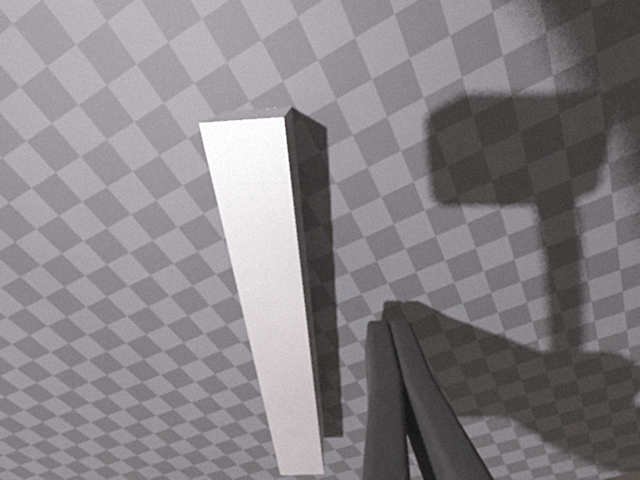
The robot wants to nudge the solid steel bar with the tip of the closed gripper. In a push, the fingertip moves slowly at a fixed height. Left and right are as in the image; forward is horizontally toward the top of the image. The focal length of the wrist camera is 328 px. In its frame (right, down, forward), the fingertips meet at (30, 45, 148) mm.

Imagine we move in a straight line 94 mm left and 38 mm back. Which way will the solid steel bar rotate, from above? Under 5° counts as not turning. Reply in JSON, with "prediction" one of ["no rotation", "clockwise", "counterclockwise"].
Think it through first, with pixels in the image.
The push goes from (386, 338) to (194, 391).
In the image, it goes mostly left.
The center of mass is at (284, 331). Projected to the push's height, it's at (282, 345).
The push's line passes below the center of mass.
Pushing left, below the center of mass, turns it clockwise.
Answer: {"prediction": "clockwise"}

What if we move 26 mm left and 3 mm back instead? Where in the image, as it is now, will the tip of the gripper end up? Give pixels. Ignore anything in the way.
(329, 342)

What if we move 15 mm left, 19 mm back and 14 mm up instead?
(354, 391)

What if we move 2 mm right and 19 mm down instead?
(385, 310)

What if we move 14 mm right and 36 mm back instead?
(408, 390)

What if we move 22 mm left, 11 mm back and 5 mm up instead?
(337, 363)
